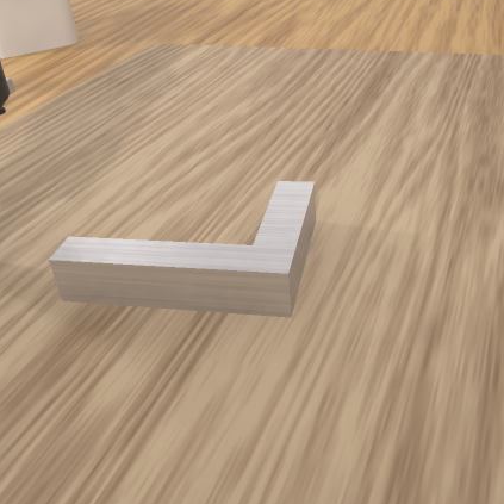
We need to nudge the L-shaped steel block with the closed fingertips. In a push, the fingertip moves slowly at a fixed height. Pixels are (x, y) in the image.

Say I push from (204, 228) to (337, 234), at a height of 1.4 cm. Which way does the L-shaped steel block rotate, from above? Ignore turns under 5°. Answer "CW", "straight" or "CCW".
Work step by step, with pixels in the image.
In the image, it goes mostly right.
The center of mass is at (217, 258). Projected to the push's height, it's at (216, 248).
The push's line passes above the center of mass.
Pushing right, above the center of mass, turns it clockwise.
Answer: CW
